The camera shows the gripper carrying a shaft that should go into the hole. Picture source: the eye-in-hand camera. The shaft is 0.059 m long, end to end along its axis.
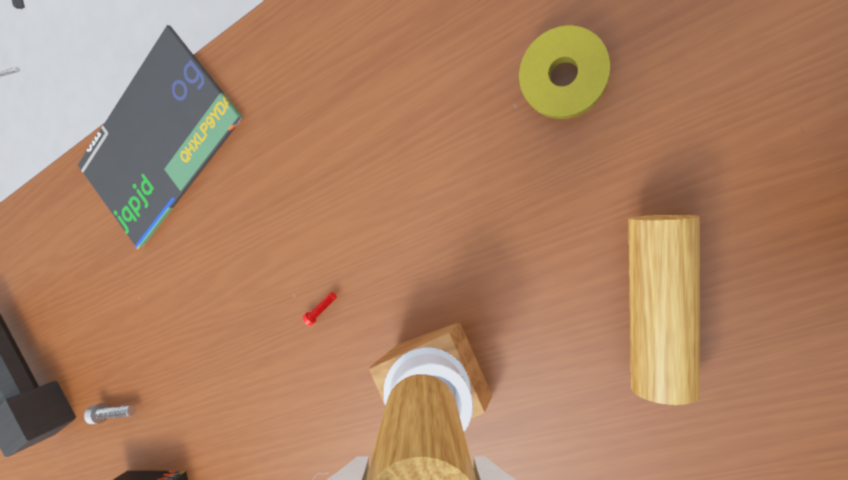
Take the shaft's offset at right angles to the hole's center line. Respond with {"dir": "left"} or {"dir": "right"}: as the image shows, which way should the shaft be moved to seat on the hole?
{"dir": "right"}

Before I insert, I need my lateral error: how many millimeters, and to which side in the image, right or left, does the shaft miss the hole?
3 mm, left

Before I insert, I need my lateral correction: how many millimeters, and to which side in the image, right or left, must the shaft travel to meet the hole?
3 mm, right

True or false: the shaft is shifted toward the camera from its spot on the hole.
True

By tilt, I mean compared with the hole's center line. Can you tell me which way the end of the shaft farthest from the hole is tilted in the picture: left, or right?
Left

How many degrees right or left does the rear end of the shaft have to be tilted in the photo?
3° right.
